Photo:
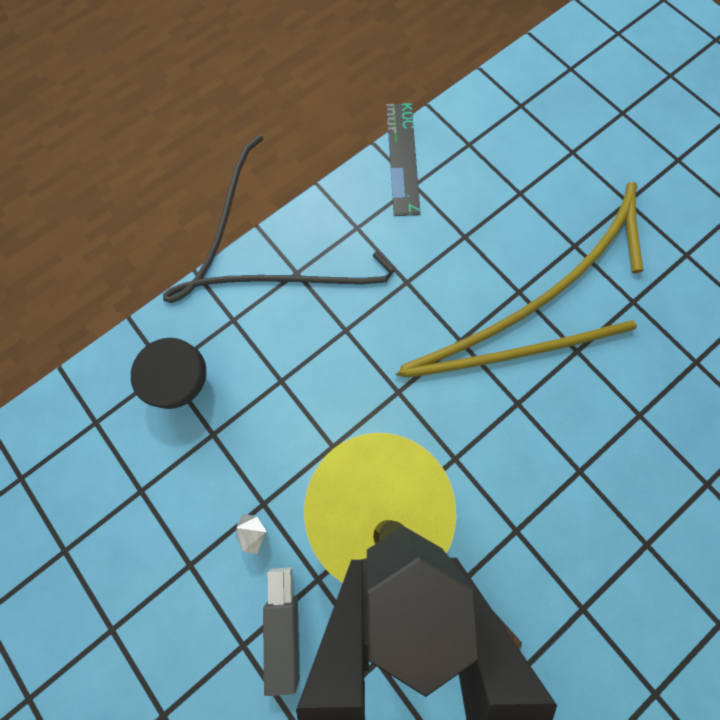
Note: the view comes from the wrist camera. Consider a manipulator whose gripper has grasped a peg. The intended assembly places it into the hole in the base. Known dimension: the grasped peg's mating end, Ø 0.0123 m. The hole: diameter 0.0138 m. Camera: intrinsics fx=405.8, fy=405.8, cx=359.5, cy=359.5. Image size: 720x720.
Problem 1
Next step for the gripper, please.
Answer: Move the peg 1.8 mm left and 0.8 mm toward the bottom of the picture. Then slide it straight in.

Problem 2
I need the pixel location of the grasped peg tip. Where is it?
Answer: [393, 535]

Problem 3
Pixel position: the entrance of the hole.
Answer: [388, 536]

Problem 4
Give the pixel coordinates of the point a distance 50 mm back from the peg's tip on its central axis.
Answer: [404, 569]

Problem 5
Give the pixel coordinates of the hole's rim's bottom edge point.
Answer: [389, 553]

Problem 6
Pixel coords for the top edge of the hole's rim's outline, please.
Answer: [388, 519]

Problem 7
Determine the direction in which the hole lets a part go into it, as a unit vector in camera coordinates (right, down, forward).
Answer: [0.01, 0.23, 0.97]

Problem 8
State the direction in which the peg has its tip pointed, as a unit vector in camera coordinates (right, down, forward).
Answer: [0.01, 0.21, 0.98]

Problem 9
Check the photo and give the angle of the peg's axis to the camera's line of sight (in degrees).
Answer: 12°

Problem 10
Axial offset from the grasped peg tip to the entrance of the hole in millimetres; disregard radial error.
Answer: Hard to tell from nearly end-on: about 0 to 14 mm. A side view would help.

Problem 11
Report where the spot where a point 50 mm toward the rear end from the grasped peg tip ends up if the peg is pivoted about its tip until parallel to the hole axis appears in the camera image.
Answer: [404, 567]

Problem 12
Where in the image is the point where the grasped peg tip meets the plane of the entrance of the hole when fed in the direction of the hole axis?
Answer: [392, 534]
